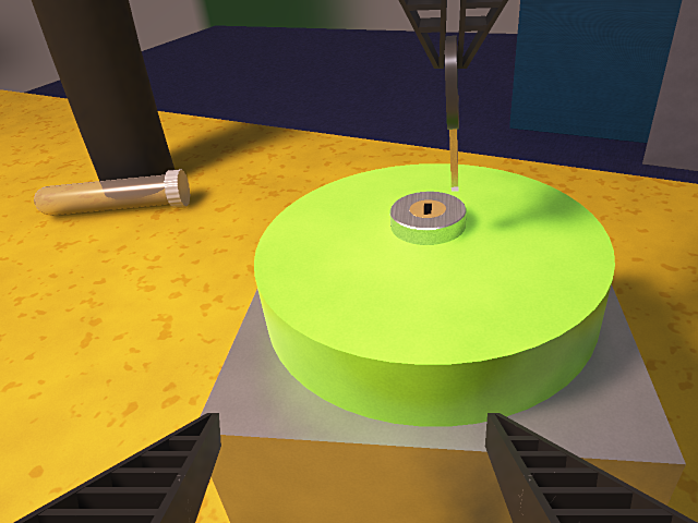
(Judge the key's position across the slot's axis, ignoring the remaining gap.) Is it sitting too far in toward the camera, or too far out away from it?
Too far in toward the camera
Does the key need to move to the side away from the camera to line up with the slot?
Yes
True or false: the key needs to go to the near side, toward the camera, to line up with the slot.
False
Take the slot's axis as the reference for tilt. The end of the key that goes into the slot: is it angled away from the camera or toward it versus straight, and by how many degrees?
Toward the camera, 3°
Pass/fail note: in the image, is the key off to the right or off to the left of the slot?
Off to the right
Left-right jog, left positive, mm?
10.2 mm
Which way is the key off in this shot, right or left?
It's off to the right.
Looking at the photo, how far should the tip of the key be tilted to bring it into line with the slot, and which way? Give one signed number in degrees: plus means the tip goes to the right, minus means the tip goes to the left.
-3°
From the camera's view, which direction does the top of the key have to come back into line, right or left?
Right
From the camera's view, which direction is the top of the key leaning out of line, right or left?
Left
